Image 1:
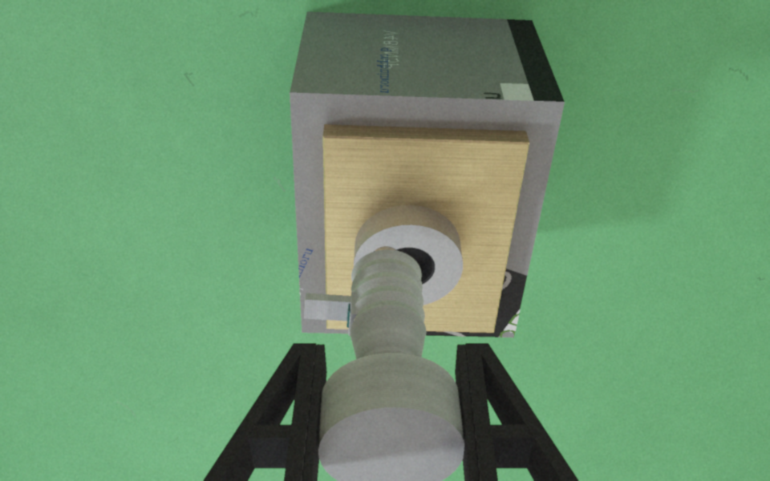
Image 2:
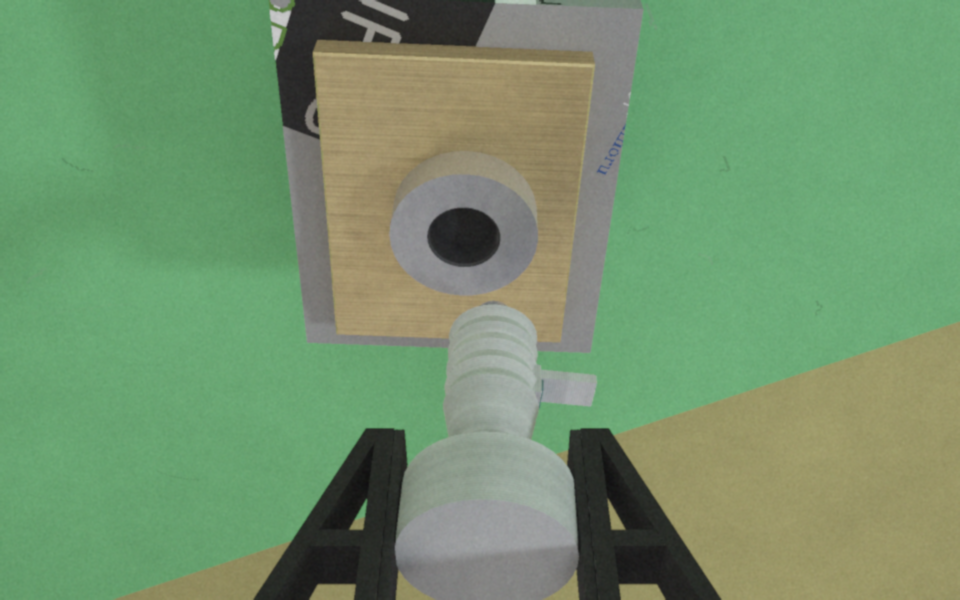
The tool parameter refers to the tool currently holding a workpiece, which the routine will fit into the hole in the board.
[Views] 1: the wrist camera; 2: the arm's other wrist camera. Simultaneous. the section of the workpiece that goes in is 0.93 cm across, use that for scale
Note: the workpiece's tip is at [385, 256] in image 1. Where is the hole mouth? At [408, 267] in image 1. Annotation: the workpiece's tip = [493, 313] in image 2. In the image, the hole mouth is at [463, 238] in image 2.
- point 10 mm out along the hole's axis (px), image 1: [409, 301]
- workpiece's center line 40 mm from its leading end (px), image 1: [391, 429]
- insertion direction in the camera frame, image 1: [-0.01, -0.63, 0.78]
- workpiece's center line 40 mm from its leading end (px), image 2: [487, 528]
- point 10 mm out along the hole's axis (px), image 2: [461, 278]
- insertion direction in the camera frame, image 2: [0.01, -0.63, 0.78]
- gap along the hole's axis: 7 mm
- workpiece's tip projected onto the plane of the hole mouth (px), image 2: [493, 285]
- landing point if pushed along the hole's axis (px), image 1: [385, 233]
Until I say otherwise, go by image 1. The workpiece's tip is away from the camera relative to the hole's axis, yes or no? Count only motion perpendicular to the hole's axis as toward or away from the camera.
no
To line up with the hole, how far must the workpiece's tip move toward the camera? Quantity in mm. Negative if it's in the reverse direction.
-9
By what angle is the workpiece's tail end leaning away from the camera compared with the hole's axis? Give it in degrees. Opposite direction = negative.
0
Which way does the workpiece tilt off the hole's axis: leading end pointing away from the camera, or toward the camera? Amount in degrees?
0°
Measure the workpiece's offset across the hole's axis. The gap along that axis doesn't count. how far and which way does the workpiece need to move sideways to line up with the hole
4 mm right
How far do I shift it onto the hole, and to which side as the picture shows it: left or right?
4 mm to the right
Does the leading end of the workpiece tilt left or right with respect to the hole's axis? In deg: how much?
left, 1°
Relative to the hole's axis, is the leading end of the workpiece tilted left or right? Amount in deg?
left, 1°
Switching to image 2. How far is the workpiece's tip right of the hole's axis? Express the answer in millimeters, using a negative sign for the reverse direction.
5
